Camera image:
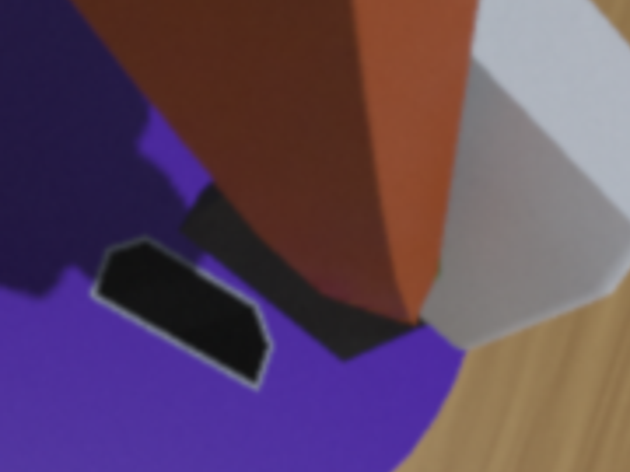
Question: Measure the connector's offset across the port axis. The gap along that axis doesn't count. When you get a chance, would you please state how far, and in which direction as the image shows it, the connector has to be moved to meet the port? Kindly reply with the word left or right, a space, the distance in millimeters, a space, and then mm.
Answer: right 1 mm
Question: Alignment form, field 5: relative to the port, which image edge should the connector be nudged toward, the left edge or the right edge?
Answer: Right edge
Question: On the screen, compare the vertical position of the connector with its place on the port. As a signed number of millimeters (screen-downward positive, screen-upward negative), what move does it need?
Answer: -3 mm
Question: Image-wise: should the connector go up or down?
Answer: Up
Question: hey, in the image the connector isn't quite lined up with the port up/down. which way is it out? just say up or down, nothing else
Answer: down
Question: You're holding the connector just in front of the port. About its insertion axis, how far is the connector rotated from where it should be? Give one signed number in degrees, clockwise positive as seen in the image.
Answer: +8°
